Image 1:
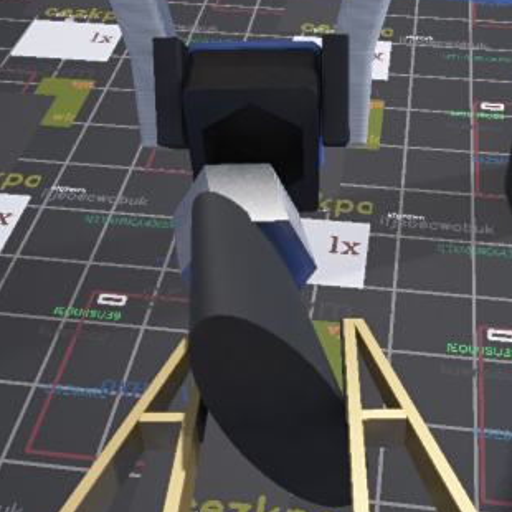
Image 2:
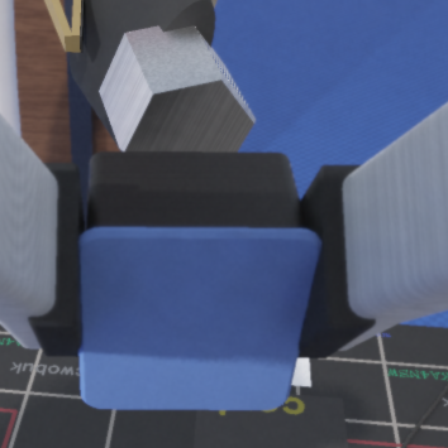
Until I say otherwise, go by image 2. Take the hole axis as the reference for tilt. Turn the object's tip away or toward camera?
toward
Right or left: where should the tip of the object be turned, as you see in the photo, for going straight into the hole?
left
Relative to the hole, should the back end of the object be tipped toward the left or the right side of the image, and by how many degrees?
Toward the right side, 12 degrees
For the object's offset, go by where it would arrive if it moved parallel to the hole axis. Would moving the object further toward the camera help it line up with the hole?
No
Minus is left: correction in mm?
-3 mm
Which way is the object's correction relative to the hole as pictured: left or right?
Left
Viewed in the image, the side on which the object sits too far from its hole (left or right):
Right
